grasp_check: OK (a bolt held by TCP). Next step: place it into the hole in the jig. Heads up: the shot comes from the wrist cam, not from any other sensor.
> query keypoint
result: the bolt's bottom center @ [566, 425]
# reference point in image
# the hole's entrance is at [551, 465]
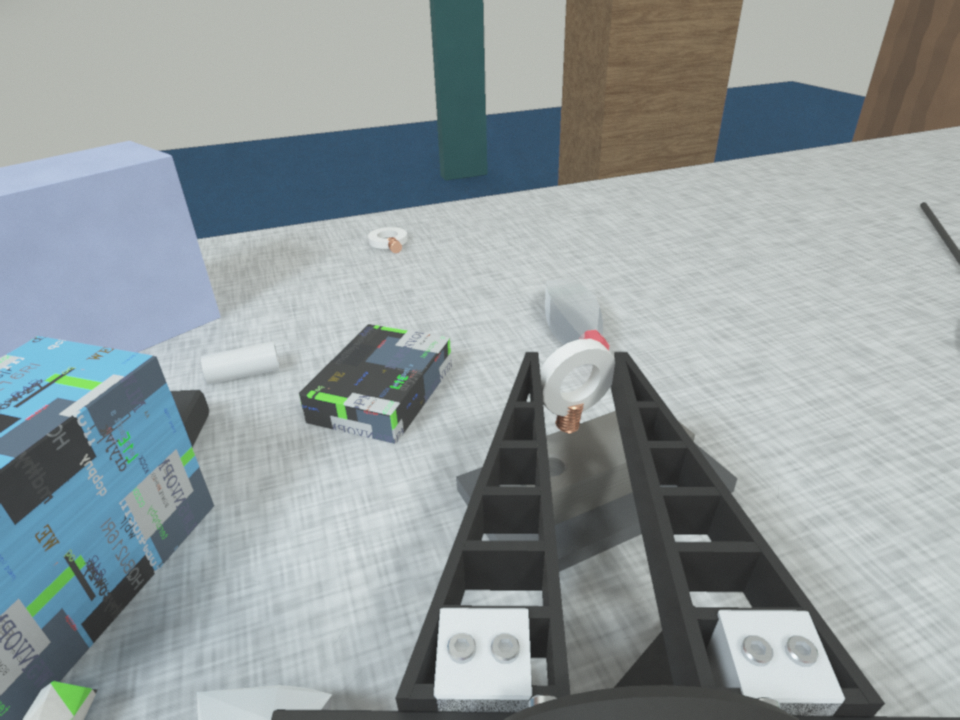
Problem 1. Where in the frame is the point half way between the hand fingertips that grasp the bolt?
[574, 368]
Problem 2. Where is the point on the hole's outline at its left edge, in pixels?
[537, 463]
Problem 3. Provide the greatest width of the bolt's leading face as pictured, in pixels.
24 px
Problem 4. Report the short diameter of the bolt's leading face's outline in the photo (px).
15 px
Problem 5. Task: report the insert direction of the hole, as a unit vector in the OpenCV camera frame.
[0.03, 0.83, 0.56]
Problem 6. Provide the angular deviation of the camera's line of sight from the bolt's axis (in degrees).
51°
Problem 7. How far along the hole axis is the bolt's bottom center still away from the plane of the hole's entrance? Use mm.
11 mm
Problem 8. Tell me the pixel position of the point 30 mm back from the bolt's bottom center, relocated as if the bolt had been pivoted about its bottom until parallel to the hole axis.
[572, 346]
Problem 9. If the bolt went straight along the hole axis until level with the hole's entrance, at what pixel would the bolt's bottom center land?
[565, 450]
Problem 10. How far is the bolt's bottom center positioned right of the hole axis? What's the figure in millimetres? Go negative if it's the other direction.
4
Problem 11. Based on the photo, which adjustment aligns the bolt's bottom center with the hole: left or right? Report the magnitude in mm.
left, 4 mm
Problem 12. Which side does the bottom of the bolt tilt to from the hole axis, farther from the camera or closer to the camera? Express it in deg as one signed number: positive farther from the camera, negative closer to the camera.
0
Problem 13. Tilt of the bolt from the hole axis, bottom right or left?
left
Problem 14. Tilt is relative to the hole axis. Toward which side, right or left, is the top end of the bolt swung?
right
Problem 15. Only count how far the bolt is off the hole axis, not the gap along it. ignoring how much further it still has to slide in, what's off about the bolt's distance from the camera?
it's too far
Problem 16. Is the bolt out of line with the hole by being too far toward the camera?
No
